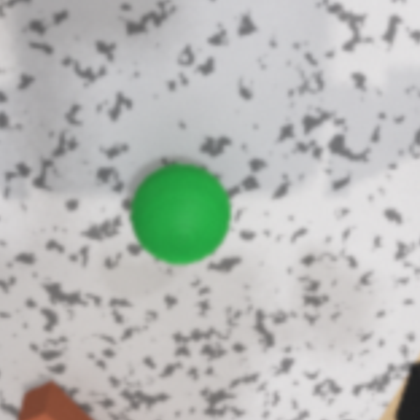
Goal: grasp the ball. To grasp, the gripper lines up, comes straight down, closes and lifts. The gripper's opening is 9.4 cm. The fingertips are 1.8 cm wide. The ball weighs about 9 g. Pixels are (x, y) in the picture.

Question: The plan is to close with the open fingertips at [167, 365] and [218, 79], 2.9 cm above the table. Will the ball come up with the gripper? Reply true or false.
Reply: false
